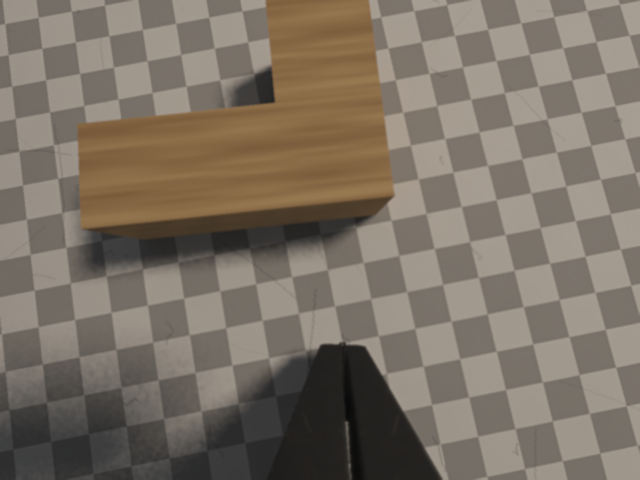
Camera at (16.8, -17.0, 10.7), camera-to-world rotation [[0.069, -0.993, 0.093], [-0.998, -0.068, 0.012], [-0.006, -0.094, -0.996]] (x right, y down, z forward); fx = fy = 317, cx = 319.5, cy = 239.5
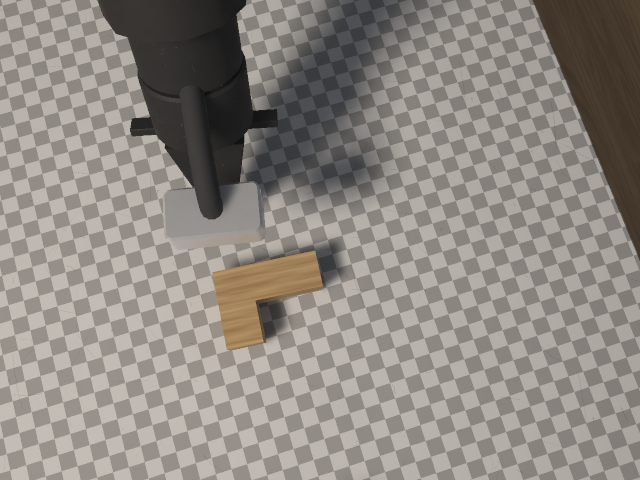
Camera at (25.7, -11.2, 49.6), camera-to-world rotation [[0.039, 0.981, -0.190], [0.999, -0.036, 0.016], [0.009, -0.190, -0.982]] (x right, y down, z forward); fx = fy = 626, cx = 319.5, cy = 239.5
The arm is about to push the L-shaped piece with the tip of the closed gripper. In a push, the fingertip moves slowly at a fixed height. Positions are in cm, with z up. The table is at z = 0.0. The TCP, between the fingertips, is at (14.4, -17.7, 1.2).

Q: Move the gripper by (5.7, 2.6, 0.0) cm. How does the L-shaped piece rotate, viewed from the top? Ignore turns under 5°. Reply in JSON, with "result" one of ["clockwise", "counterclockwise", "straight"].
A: {"result": "straight"}

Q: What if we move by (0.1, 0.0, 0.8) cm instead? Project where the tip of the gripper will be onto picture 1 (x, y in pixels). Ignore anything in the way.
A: (343, 358)
